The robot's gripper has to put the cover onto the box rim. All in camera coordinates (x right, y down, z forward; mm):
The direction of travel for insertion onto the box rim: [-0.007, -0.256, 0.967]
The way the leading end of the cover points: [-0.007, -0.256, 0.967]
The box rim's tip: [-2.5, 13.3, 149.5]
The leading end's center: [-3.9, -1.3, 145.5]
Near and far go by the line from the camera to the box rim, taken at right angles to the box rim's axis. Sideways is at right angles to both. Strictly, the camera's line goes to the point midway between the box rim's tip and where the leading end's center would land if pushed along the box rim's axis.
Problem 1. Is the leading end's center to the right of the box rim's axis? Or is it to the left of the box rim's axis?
left

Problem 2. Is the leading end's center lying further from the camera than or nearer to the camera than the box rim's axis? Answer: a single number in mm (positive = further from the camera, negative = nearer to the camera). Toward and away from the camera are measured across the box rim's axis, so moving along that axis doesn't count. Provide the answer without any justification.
-15.1

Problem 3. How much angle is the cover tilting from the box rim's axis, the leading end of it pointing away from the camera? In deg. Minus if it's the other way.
0
